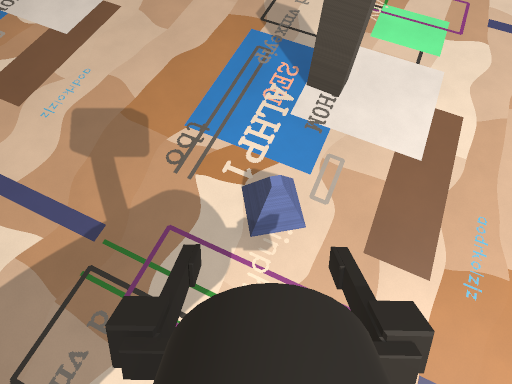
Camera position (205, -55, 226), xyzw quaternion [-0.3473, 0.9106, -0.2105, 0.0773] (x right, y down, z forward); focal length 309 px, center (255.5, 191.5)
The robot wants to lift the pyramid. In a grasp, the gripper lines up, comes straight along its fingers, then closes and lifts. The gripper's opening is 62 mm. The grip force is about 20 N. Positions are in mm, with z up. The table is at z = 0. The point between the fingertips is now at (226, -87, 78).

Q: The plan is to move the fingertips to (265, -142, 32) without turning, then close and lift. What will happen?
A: It's held firmly, and lifts cleanly.

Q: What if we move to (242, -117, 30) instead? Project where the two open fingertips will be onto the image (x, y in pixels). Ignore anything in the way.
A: (227, 223) and (320, 225)

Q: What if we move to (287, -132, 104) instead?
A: (173, 96) and (294, 98)

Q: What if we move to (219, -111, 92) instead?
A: (244, 218) and (379, 221)

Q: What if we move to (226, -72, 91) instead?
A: (171, 271) and (316, 273)

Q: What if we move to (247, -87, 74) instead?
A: (173, 229) and (294, 231)

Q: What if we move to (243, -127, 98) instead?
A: (230, 158) and (358, 160)

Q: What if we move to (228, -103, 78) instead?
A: (220, 227) and (343, 229)

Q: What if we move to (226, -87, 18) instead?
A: (215, 277) and (309, 279)
